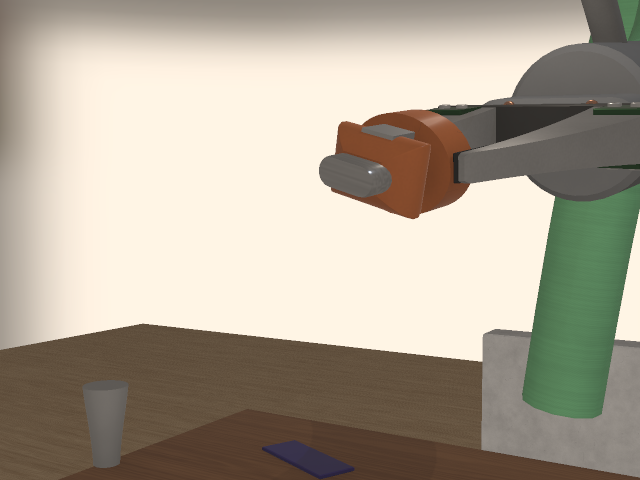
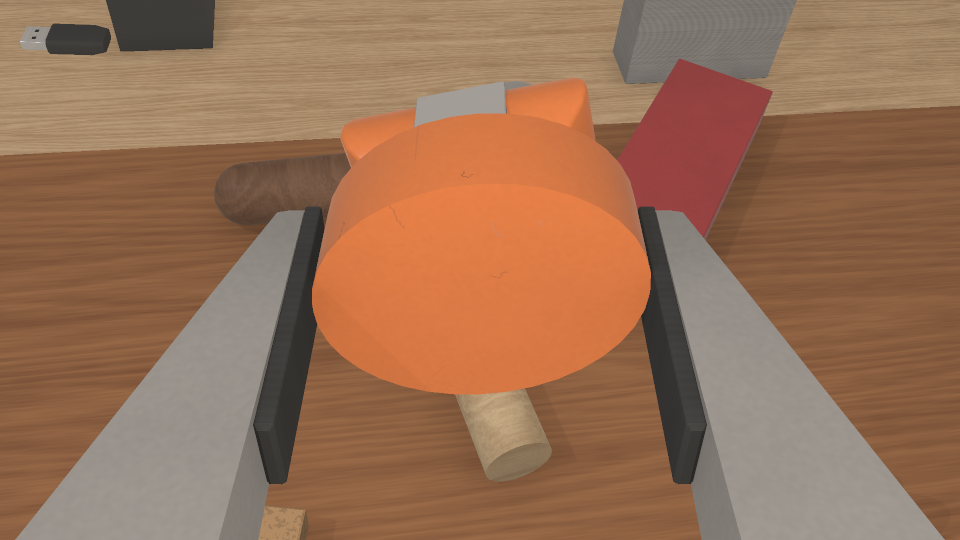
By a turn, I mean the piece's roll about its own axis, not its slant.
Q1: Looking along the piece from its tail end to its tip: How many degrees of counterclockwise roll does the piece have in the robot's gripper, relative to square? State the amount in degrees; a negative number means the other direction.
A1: 12
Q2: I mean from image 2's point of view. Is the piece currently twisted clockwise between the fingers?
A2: No
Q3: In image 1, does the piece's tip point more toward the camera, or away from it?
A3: Toward
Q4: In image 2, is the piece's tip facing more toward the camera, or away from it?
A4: Away
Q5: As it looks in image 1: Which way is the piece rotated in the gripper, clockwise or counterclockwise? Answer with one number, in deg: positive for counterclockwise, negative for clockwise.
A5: -12
